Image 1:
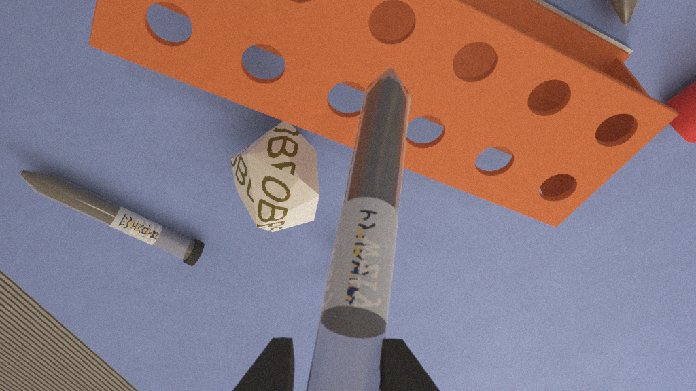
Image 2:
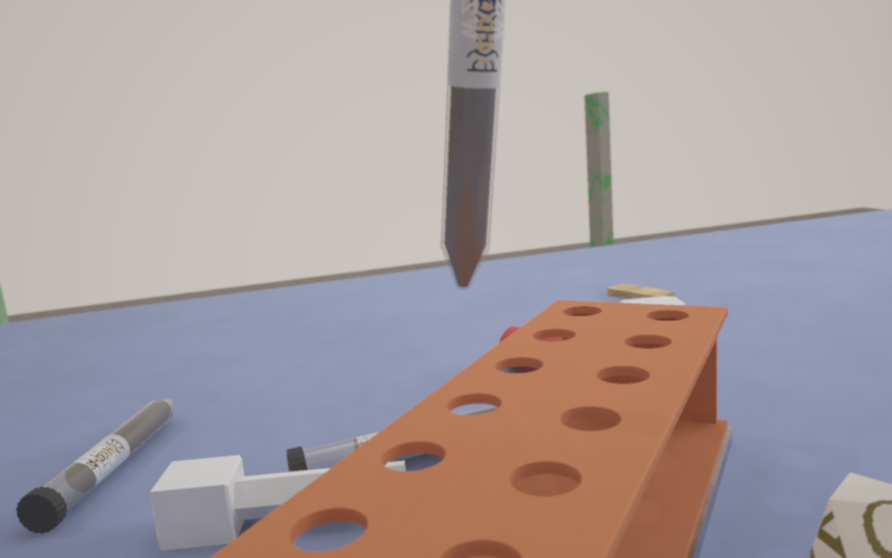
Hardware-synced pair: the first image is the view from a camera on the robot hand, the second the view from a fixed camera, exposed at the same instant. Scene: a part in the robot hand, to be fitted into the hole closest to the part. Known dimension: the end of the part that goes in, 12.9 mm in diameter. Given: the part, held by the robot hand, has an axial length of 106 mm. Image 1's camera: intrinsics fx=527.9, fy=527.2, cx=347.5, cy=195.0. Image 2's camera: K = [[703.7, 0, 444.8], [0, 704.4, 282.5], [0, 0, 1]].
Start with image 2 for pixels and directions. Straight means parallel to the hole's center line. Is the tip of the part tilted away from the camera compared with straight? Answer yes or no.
yes
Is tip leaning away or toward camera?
away
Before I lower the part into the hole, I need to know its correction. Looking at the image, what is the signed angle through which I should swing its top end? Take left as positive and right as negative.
7°
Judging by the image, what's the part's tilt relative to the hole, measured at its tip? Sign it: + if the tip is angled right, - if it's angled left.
-7°
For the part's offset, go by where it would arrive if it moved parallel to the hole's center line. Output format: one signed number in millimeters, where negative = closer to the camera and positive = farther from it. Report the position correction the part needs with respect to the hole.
2.7
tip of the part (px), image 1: [390, 72]
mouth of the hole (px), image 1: [392, 22]
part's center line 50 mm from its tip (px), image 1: [370, 207]
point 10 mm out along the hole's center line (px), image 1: [394, 36]
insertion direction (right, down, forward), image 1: [0.00, -0.68, 0.74]
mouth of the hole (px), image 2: [473, 403]
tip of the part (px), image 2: [462, 288]
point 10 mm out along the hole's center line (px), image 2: [471, 370]
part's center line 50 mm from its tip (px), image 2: [473, 96]
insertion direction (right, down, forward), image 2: [0.08, 0.97, 0.21]
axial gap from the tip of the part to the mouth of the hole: 34.2 mm
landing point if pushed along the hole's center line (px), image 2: [472, 407]
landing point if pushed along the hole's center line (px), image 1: [384, 21]
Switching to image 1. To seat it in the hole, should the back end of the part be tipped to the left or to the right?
right
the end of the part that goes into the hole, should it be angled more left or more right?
left
